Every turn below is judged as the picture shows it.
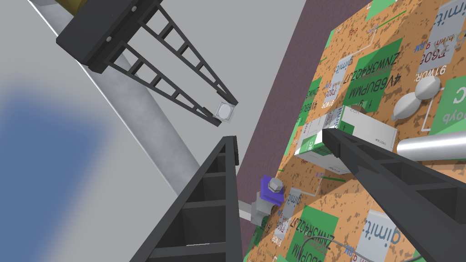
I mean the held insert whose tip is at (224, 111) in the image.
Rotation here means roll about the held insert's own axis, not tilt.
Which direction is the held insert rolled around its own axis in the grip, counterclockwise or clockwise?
Counterclockwise
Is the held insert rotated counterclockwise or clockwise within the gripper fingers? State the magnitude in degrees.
Counterclockwise, 17°
